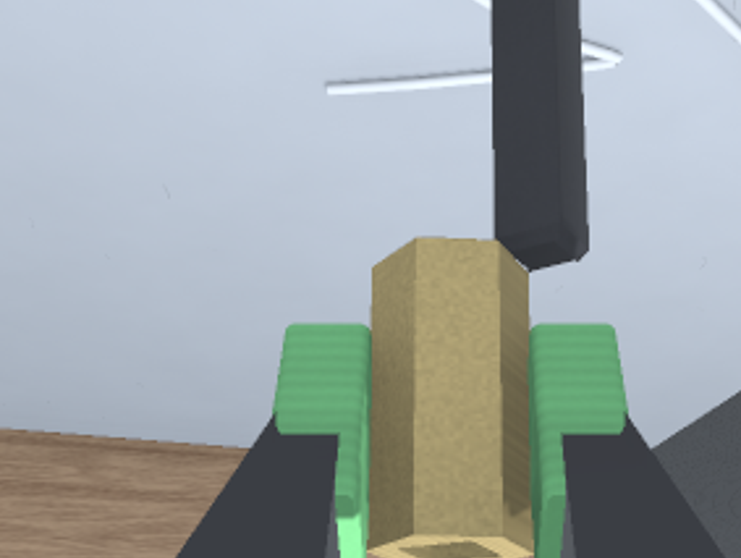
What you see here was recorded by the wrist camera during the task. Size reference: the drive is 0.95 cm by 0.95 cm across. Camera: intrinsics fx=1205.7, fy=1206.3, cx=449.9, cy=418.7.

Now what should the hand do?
Turn the held adapter 6° counterclockwise, as seen from its tail end. Move the held adapter 1.18 cm right and 0.26 cm to the near side. Then guide it straight on.
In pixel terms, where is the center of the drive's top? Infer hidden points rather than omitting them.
(542, 256)
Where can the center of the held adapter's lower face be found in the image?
(450, 268)
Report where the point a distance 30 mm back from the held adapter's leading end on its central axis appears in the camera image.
(450, 491)
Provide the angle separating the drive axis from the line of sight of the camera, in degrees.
64°
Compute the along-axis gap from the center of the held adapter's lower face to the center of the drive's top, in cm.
0.01 cm
